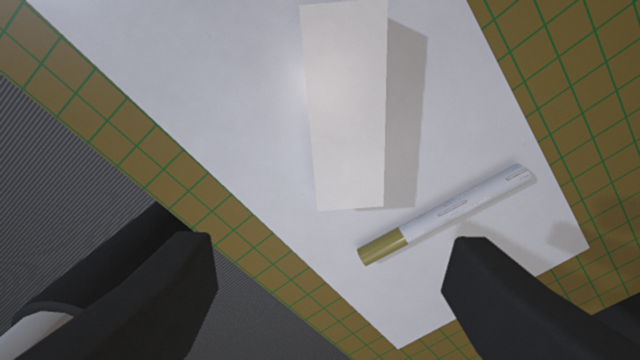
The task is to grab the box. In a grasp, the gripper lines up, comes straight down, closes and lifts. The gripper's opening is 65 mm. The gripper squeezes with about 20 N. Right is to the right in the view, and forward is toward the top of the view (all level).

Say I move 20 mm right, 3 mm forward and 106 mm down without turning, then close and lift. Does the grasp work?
Yes.

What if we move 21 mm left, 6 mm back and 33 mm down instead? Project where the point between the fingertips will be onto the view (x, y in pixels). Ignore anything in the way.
(275, 220)

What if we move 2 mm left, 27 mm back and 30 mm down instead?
(321, 267)

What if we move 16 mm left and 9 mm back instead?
(277, 290)

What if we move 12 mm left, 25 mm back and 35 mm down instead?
(299, 255)

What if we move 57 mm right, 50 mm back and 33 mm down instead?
(445, 298)

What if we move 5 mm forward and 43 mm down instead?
(326, 187)

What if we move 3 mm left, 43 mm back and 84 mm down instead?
(319, 229)
